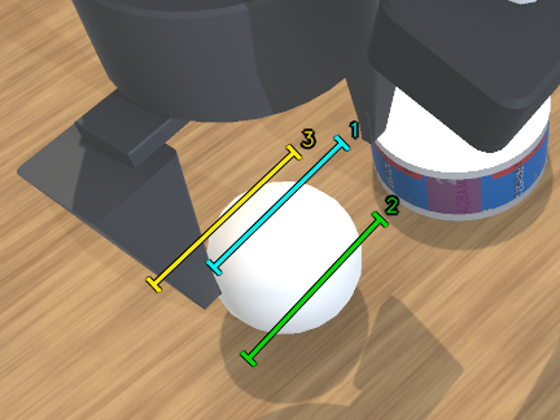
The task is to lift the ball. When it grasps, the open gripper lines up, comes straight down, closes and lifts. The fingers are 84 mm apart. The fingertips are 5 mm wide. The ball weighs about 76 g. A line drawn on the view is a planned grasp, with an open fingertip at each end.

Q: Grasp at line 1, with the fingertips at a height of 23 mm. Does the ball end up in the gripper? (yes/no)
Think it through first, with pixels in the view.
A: Open fingertips: (213, 267) and (341, 143)
Way in: a finger hits the ball at (208, 249).
Answer: no
